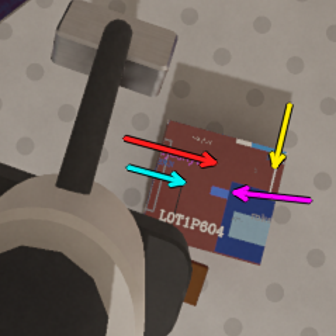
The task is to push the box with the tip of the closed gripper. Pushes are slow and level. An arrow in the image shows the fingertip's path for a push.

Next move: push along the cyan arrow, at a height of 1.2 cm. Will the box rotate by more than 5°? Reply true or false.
false
